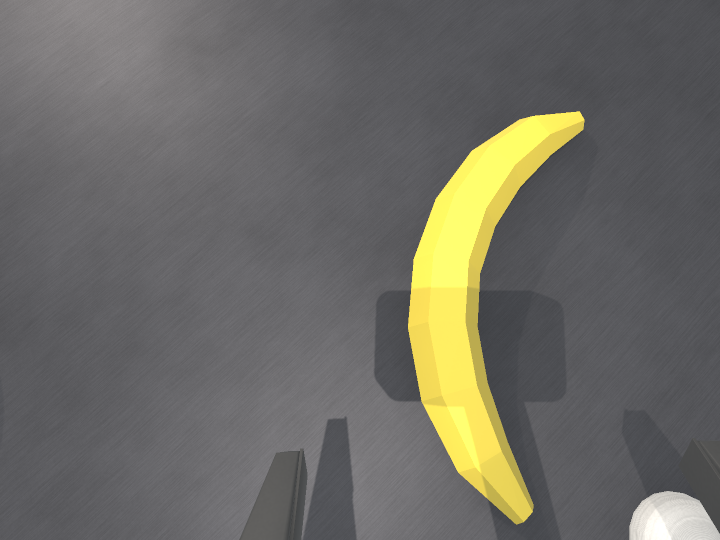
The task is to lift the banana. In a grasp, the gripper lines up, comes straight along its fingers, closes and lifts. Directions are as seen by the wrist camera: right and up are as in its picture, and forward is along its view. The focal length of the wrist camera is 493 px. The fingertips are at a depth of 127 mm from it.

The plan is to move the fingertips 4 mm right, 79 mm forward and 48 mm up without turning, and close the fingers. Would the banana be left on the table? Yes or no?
No

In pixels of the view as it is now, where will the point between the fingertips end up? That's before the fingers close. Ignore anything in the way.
[451, 271]

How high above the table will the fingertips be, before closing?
11 mm

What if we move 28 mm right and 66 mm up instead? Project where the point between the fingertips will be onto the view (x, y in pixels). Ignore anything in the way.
[602, 199]

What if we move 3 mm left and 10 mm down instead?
[481, 494]

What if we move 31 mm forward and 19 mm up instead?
[467, 361]

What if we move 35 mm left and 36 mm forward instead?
[359, 415]

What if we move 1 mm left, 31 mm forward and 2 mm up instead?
[462, 412]

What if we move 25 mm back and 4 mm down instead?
[525, 521]

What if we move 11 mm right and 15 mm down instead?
[535, 515]
